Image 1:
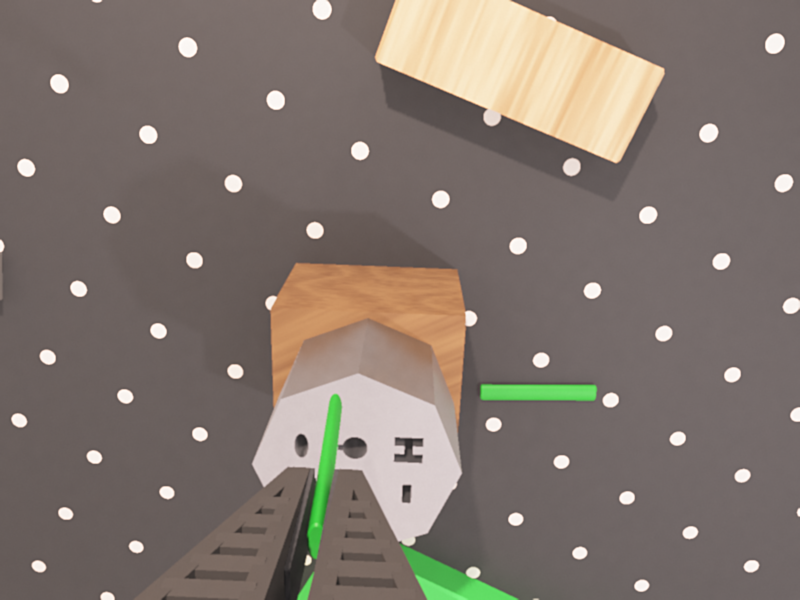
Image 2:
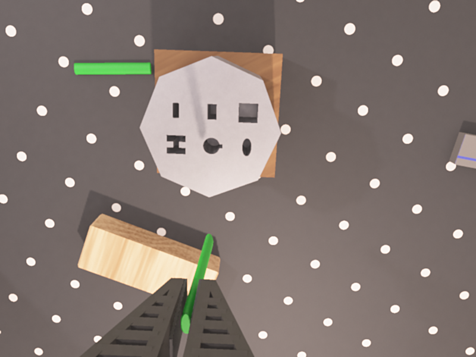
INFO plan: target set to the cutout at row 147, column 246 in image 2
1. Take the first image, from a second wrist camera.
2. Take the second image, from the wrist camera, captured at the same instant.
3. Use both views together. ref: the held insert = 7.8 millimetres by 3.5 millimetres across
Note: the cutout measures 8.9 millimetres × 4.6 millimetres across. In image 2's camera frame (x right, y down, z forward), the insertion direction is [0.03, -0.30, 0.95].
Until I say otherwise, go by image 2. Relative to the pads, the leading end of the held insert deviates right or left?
right

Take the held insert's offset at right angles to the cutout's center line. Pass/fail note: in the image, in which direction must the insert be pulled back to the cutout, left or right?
Right

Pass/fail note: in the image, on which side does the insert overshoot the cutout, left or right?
Left

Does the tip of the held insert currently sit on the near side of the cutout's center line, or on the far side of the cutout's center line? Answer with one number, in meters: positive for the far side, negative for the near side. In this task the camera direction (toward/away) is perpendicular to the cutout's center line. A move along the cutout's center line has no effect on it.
0.0350

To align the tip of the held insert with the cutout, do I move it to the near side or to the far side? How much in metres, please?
near side, 0.0350 m

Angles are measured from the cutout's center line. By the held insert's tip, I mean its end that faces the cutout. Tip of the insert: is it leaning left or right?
Right.

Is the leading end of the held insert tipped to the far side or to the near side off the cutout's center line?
near side

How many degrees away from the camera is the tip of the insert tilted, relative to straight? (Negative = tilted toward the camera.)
-2°
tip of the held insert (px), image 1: (335, 406)
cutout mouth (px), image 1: (301, 445)
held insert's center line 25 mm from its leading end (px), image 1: (328, 457)
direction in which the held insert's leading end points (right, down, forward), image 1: [-0.02, -0.32, 0.95]
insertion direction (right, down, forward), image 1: [0.03, -0.35, 0.94]
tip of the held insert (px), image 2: (209, 241)
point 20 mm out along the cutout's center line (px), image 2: (246, 157)
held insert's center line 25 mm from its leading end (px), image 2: (200, 272)
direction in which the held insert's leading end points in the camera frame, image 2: [0.07, -0.33, 0.94]
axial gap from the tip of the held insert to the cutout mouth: 0.0354 m
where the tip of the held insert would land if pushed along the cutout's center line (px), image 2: (215, 211)
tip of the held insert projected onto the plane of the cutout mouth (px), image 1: (348, 350)
